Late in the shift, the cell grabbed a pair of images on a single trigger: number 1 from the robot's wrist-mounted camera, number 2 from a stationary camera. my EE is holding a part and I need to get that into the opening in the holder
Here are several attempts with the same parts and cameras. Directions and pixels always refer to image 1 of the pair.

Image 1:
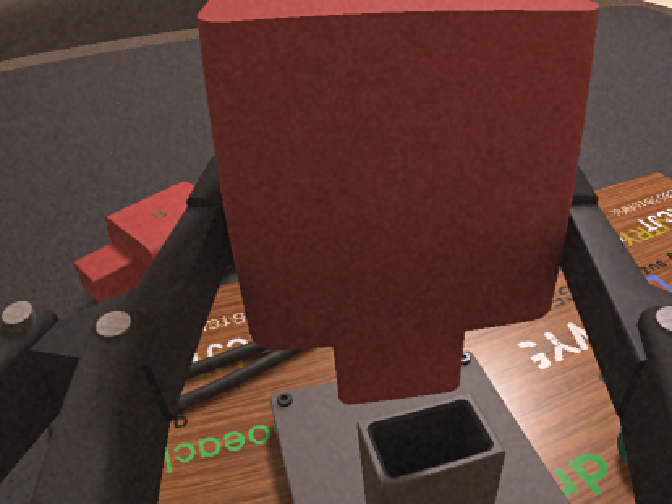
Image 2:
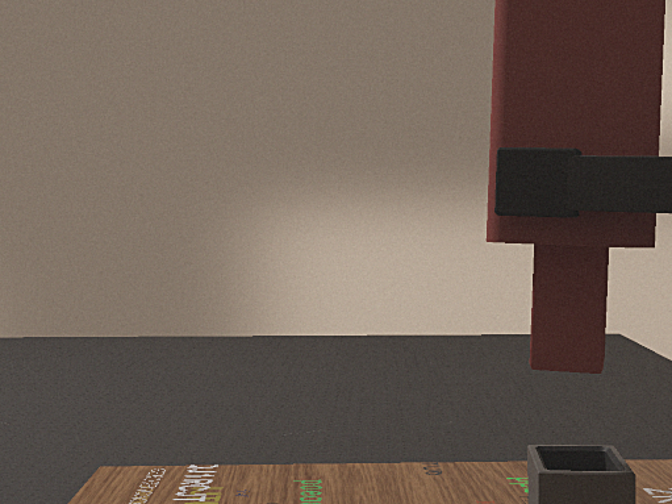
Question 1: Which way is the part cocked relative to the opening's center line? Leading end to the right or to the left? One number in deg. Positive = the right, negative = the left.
-1
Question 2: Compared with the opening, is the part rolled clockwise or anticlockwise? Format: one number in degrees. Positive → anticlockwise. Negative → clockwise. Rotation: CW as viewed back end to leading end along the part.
-9
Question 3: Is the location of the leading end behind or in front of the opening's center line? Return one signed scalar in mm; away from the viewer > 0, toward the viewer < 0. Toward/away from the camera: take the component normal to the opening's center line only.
0.5
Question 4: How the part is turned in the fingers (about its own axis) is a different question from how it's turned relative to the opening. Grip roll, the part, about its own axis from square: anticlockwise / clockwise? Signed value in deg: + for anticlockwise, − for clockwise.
8

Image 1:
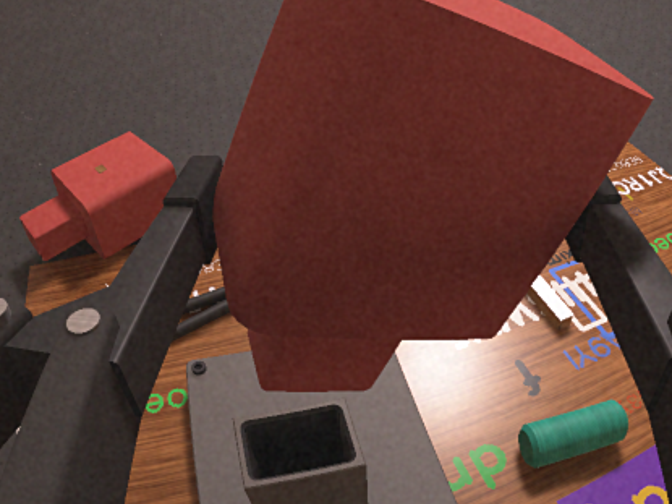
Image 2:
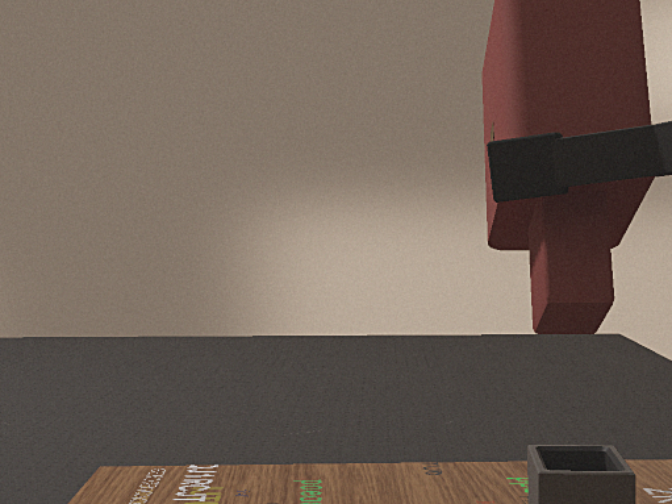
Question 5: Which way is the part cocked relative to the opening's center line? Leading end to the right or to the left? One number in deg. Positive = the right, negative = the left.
-24
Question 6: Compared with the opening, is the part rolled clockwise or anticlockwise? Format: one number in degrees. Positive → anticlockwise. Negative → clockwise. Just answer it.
3
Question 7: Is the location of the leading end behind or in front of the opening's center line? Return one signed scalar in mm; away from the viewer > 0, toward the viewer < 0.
0.9
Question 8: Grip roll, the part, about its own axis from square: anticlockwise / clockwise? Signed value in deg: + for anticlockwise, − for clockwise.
22

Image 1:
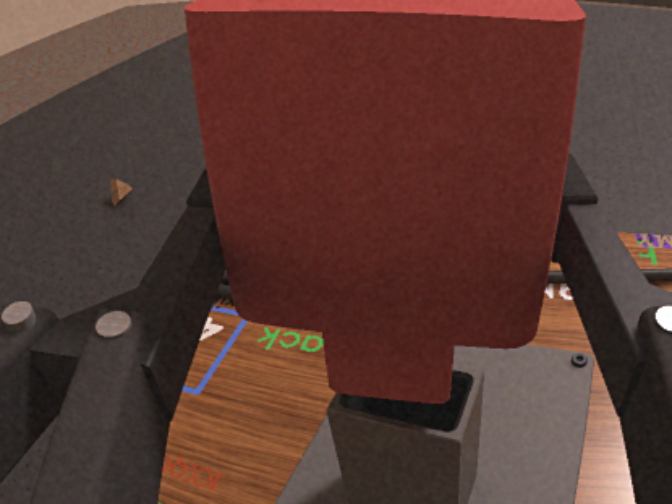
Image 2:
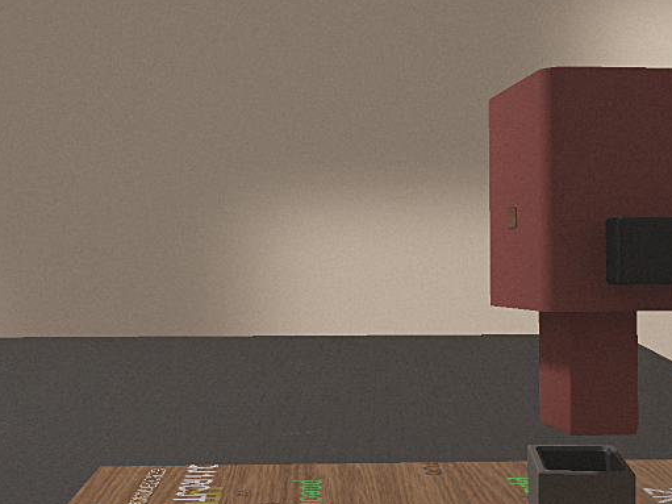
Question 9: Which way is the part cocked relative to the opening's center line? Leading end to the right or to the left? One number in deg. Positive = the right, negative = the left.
-3
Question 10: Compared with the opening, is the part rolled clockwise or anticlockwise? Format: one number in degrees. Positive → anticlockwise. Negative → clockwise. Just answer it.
12
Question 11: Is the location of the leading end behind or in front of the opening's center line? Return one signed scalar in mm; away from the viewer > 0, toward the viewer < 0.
-0.8
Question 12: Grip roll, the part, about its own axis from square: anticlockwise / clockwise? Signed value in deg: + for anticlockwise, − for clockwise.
-9

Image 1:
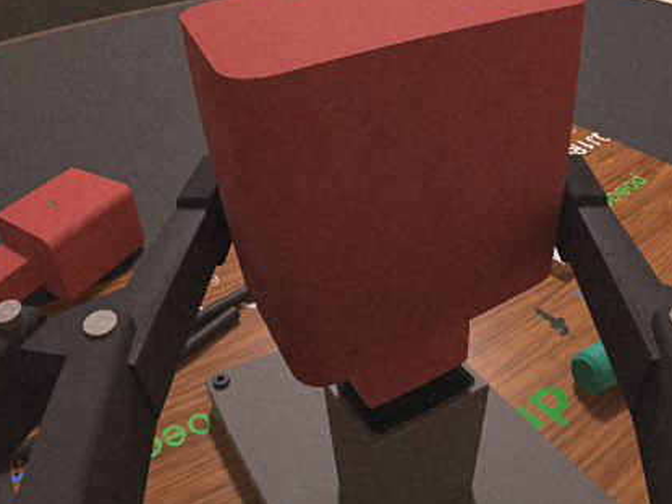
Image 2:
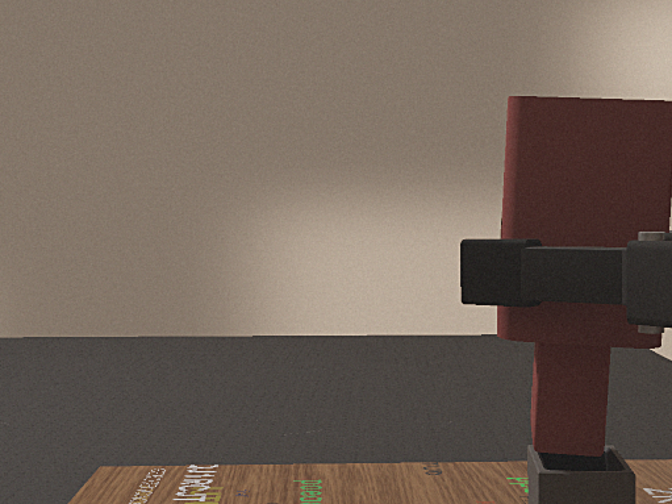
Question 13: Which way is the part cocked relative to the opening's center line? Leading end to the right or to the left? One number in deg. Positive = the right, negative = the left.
2
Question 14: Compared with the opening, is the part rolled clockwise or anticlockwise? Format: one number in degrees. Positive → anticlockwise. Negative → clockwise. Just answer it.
-3
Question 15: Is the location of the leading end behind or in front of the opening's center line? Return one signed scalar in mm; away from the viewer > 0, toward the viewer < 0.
2.9
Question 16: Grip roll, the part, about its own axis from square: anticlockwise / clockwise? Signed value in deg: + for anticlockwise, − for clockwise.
29
